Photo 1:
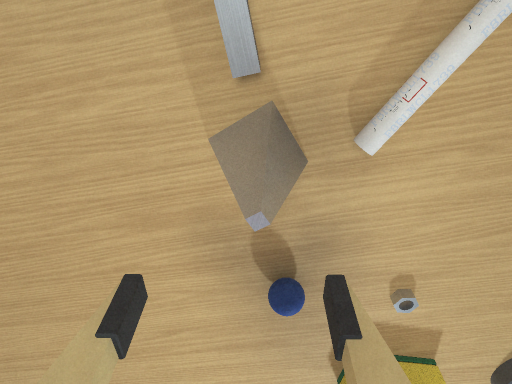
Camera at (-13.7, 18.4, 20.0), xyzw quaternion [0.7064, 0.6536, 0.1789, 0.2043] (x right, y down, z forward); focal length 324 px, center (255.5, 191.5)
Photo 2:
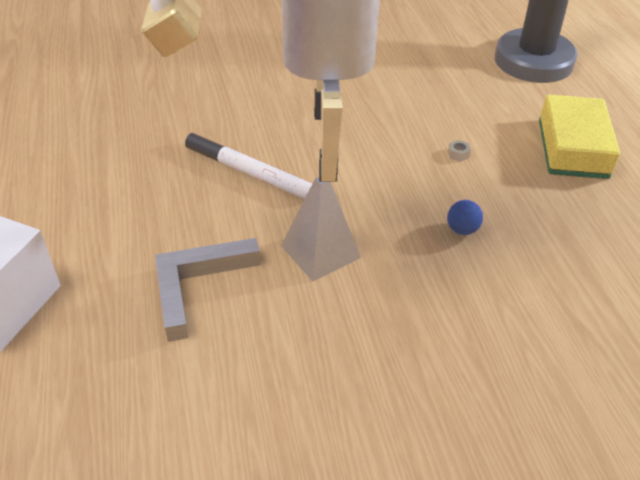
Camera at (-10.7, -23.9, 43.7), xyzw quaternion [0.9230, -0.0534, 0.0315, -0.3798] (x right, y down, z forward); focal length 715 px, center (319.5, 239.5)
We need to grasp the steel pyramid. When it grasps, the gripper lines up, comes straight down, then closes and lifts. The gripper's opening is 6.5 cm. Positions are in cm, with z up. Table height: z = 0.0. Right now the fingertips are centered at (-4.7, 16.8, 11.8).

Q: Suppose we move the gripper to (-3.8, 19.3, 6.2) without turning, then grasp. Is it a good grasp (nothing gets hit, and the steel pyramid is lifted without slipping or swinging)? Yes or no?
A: No

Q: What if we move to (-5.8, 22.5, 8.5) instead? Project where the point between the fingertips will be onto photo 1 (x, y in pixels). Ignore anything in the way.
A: (370, 202)

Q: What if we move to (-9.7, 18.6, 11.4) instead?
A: (276, 153)

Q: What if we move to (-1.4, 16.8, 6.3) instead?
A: (248, 251)

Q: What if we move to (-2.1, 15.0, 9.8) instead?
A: (205, 294)

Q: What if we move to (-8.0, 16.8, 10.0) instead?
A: (227, 183)

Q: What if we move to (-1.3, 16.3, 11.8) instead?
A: (232, 343)

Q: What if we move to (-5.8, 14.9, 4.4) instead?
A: (206, 169)

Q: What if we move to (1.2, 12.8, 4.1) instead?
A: (193, 262)
